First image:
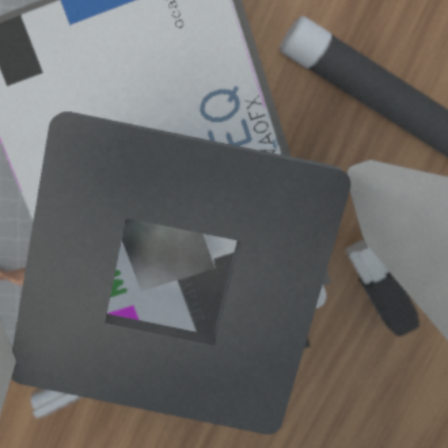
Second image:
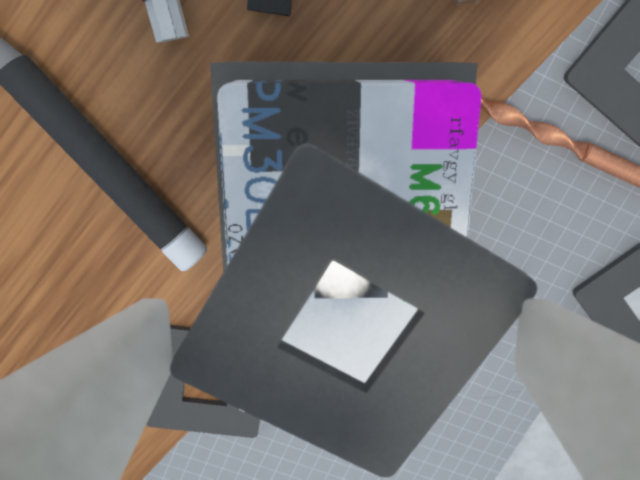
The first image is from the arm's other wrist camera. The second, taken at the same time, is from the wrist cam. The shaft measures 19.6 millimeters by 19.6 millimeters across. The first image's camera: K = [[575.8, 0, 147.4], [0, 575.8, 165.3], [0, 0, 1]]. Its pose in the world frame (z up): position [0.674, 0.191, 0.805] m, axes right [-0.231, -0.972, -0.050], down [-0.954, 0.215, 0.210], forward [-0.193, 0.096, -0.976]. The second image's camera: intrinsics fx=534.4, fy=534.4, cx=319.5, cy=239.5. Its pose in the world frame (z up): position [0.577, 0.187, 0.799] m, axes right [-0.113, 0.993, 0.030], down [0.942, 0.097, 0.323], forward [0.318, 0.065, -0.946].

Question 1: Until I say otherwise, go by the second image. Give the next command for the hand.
Turn the grasped piece 31° counterclockwise, as seen from its tail end. Shift the grasped piece 3.4 mm right and 2.0 mm toward the camera. Then guide it straight on.

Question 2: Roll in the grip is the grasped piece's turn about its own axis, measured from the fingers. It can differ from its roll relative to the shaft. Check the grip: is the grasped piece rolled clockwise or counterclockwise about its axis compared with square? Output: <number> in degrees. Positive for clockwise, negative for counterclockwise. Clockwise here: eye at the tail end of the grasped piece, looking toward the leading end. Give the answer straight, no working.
31
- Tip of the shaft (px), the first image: (164, 244)
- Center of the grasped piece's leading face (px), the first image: (171, 274)
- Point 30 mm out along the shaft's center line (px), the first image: (161, 297)
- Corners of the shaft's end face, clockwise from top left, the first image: (114, 221), (189, 196), (215, 268), (141, 291)
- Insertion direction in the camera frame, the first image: [0.05, -0.21, 0.98]
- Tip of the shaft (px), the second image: (351, 263)
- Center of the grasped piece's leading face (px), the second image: (349, 321)
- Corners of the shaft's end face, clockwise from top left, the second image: (314, 228), (391, 227), (387, 297), (314, 298)
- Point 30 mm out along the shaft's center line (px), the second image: (364, 316)
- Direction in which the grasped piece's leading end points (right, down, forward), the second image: [-0.03, -0.32, 0.95]
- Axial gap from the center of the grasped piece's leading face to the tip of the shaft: 26.9 mm
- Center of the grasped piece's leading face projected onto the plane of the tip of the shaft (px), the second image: (340, 273)
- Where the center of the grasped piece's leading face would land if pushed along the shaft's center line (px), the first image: (172, 231)

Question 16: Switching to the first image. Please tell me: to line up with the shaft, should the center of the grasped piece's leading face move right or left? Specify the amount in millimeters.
Left, 1.7 mm
